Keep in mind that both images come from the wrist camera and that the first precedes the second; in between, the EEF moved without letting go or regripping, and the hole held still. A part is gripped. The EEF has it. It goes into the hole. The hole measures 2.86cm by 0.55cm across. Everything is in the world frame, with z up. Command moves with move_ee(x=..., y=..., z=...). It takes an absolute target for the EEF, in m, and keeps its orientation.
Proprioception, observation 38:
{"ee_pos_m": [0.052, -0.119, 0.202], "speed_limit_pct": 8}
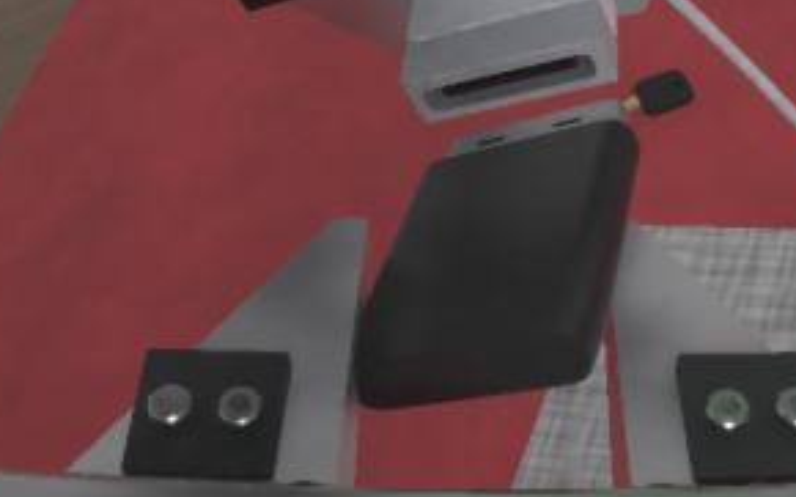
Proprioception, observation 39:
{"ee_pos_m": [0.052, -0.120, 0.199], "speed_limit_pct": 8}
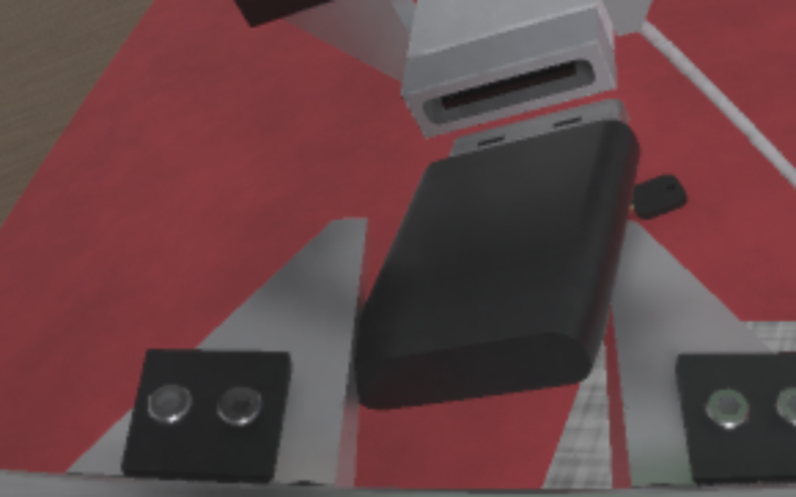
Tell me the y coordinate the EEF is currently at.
-0.120
